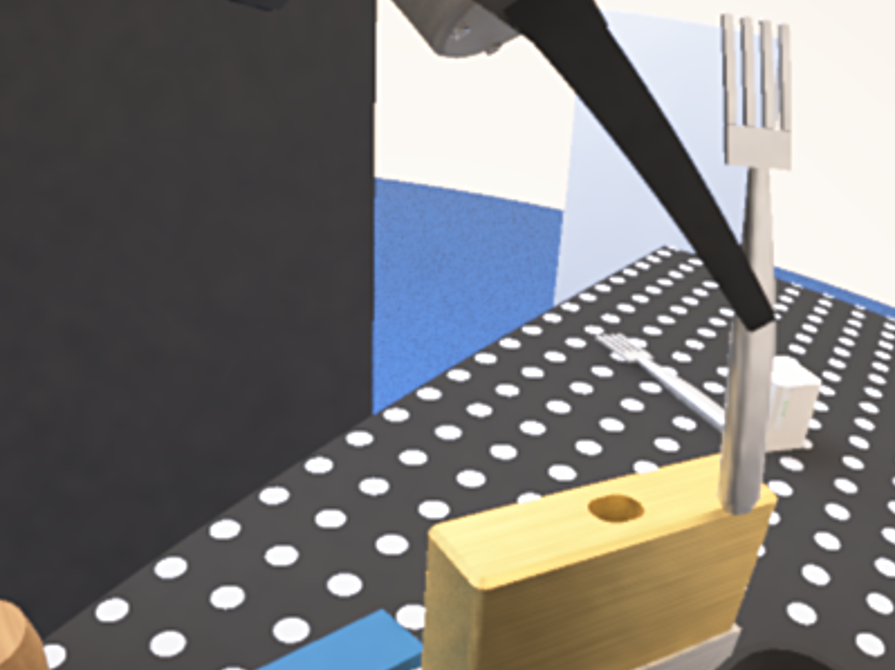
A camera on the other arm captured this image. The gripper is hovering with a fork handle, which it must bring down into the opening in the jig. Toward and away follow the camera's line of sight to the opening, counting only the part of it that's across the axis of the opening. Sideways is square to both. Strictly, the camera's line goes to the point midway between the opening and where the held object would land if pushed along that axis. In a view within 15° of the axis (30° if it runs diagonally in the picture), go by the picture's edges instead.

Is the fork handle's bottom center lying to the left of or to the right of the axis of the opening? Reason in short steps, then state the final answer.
Bottom at (736, 510), opening at (616, 508)
Gap along the axis ≈ 0.8 mm
Pushed straight in, it lands at (736, 513)
Its miss has a component of 117.3 px to the right
Scale that way ≈ 3.71 px/mm
Offset = 117.3 / 3.71 = 31.6 mm
=> right
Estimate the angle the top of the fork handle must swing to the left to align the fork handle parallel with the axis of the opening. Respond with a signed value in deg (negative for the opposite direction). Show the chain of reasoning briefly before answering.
Bottom at (736, 510)
50 mm back along its center line: (753, 329)
If it were straight, that would be at (783, 342)
The difference has a component of 31.3 px to the left
At about 4.01 px/mm, that's 31.3 / 4.01 = 7.8 mm
Its top leans asin(7.8 / 50) = 9° that way, so its bottom points to the right
=> -9
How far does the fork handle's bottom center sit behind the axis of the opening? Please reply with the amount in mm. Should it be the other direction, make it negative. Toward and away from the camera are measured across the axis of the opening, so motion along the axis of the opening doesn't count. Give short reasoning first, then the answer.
Bottom at (736, 510), opening at (616, 508)
Gap along the axis ≈ 0.8 mm
Pushed straight in, it lands at (736, 513)
Its miss has a component of 28.3 px away from the viewer
Scale that way ≈ 1.93 px/mm
Offset = 28.3 / 1.93 = 14.7 mm
=> 14.7
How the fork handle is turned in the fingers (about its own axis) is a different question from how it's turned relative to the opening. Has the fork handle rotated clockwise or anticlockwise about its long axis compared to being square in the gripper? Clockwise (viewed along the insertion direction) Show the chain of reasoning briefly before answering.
Across its bottom, its midline runs from (725, 512) to (748, 509)
Square in the fingers, that would run from (723, 509) to (750, 512)
So it's rolled about 28° anticlockwise
=> anticlockwise
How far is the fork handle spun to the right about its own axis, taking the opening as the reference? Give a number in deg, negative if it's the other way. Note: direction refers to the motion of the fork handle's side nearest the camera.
-17
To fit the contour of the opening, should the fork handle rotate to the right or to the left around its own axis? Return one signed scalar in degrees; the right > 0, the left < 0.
17
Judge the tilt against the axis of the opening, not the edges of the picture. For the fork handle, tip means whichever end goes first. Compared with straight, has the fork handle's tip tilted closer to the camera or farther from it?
Closer to the camera.
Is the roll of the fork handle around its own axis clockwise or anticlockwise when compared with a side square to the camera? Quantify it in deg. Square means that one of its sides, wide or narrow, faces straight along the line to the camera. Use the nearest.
anticlockwise, 33 deg
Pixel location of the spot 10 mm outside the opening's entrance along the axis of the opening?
(623, 475)
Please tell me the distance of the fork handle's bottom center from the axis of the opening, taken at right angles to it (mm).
34.8 mm
